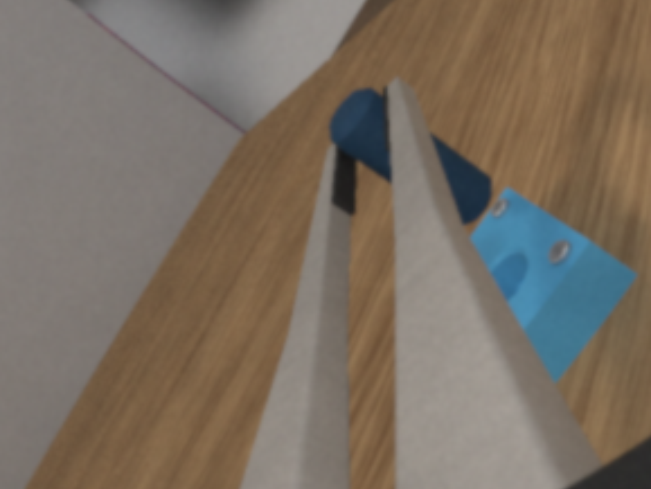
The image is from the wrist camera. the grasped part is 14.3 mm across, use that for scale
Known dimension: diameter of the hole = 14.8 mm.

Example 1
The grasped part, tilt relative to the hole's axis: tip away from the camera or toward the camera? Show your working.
If it were straight, the grasped part would be seen about 64° from end-on
It's seen about 60° from end-on
Its back end leans 64 - 60 = 4° toward the camera, so its tip points away from the camera
=> away

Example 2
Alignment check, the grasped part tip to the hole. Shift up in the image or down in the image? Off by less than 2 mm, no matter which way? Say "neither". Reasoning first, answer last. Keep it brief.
Tip at (475, 204), hole at (501, 278)
Gap along the axis ≈ 12.9 mm
Pushed straight in, it lands at (515, 231)
Its miss has a component of 46.6 px up in the image
Scale that way ≈ 4.31 px/mm
Offset = 46.6 / 4.31 = 10.8 mm
=> down

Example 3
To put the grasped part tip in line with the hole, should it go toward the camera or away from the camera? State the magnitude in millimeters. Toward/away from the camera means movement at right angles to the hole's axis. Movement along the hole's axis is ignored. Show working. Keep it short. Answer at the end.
Tip at (475, 204), hole at (501, 278)
Gap along the axis ≈ 12.9 mm
Pushed straight in, it lands at (515, 231)
Its miss has a component of 15.5 px away from the camera
Scale that way ≈ 2.16 px/mm
Offset = 15.5 / 2.16 = 7.2 mm
=> toward, 7.2 mm

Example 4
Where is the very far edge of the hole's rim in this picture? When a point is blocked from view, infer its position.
(489, 269)

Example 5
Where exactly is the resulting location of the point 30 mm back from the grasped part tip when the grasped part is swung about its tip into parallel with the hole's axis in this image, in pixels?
(373, 132)

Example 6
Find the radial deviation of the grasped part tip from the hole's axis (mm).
13.0 mm
